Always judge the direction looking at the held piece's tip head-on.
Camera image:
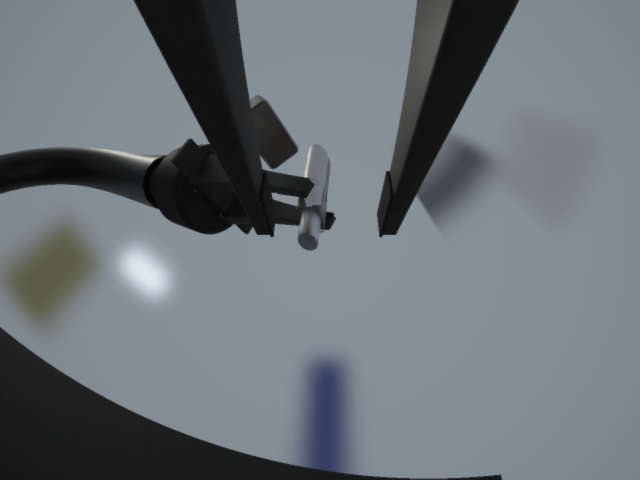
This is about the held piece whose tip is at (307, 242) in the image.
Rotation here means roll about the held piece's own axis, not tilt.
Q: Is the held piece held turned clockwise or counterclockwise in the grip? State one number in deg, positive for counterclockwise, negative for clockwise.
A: -18
